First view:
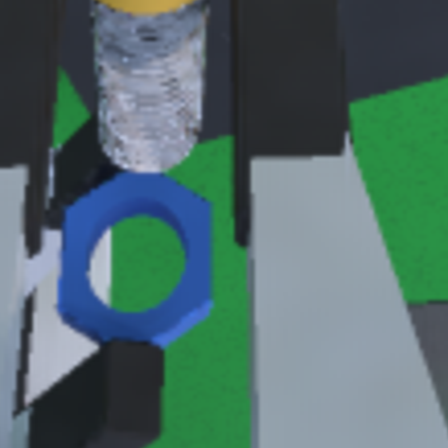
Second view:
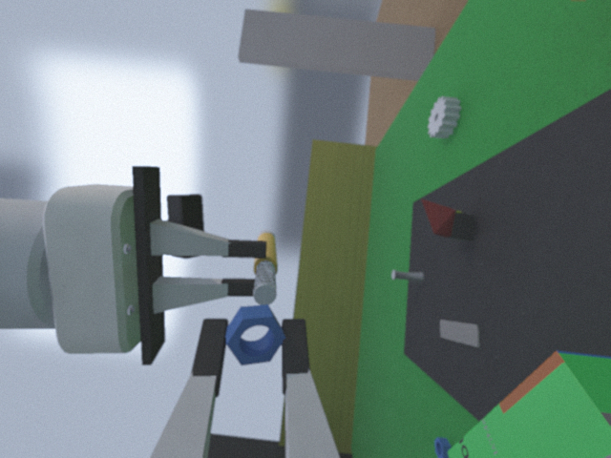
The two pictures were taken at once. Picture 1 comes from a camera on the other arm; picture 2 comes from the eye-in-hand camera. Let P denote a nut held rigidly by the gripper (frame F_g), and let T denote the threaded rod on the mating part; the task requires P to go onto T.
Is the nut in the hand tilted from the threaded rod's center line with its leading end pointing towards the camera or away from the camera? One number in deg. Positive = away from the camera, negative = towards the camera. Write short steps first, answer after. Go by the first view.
Leading end at [136, 253]
10 mm back along its center line: [137, 269]
If it were straight, that would be at [136, 284]
The difference has a component of 14.3 px away from the camera
At about 8.22 px/mm, that's 14.3 / 8.22 = 1.7 mm
Its tail end leans asin(1.7 / 10) = 10° that way, so its leading end points towards the camera
Answer: -10

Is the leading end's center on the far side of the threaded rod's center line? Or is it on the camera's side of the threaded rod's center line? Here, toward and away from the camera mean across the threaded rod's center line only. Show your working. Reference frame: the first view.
The first view: leading end at [136, 253], threaded rod at [150, 124]
The second view: leading end at [253, 326], threaded rod at [265, 295]
Let g be the gap along the axis, d the offset away from the first view's camera, and s the offset to the right in the first view
s ≈ -1.7 mm
In the first view it looks 14.9 mm out along the axis: 0.43 g - 0.9 d - 0.01 s = 14.9
In the second view it looks -4.3 mm across the axis (right is positive): 1.0 d + 0.07 s = -4.3
Solving: g = 25.9 mm, d = -4.2 mm
Answer: camera's side
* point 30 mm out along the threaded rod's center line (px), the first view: [149, 230]
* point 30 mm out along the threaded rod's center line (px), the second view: [264, 328]
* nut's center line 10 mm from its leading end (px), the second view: [256, 340]
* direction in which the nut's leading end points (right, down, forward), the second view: [-0.30, -0.21, 0.93]
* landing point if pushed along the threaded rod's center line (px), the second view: [256, 298]
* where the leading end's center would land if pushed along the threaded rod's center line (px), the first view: [135, 161]
